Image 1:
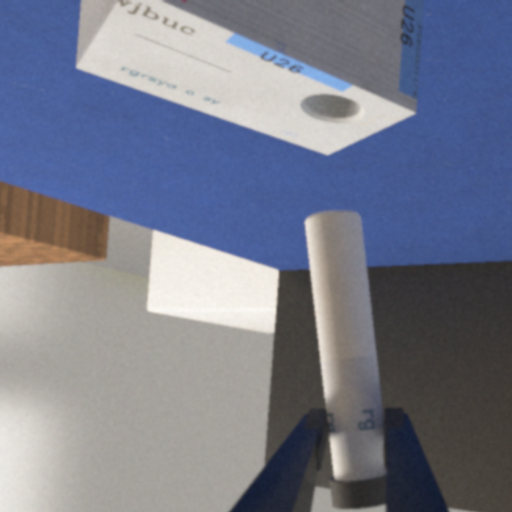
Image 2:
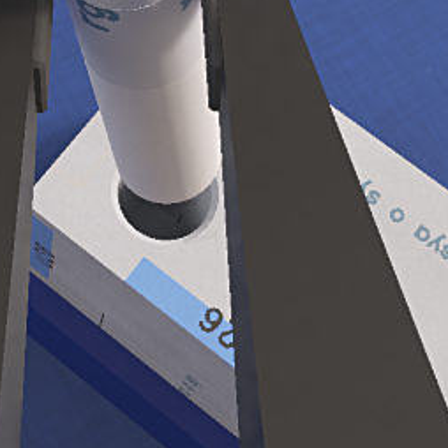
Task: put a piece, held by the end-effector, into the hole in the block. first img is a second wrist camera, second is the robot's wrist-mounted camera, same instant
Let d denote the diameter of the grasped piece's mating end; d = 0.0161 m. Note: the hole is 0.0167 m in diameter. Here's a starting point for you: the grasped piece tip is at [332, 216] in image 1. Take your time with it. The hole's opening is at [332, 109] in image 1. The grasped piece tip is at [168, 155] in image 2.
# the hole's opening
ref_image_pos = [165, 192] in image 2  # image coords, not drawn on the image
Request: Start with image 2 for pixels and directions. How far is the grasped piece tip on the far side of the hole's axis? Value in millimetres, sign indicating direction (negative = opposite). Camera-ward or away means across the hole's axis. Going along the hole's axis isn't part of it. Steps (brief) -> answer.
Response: Image 2: tip at [168, 155], hole at [165, 192]
Image 1: tip at [332, 216], hole at [332, 109]
Let g be the gap along the axis, d the offset away from image 2's camera, and s the offset to the right in image 2
s ≈ -1.4 mm
In image 2 it looks 5.4 mm out along the axis: 0.32 g + 0.95 d + 0.01 s = 5.4
In image 1 it looks 28.2 mm out along the axis: 0.92 g + 0.4 d - 0.08 s = 28.2
Solving: g = 32.9 mm, d = -5.4 mm
So: -5.4
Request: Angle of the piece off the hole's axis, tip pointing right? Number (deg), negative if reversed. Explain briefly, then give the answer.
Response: Tip at [168, 155]
30 mm back along its center line: [151, 69]
If it were straight, that would be at [192, 80]
The difference has a component of 42.7 px left
At about 7.59 px/mm, that's 42.7 / 7.59 = 5.6 mm
Its tail end leans asin(5.6 / 30) = 11° that way, so its tip points right
So: 11
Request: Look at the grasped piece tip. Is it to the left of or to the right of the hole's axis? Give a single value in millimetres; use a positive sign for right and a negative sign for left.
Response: -1.4
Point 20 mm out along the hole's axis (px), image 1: [327, 176]
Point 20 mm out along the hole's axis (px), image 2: [177, 154]
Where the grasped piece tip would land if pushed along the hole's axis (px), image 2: [148, 217]
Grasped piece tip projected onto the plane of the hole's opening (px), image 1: [341, 103]
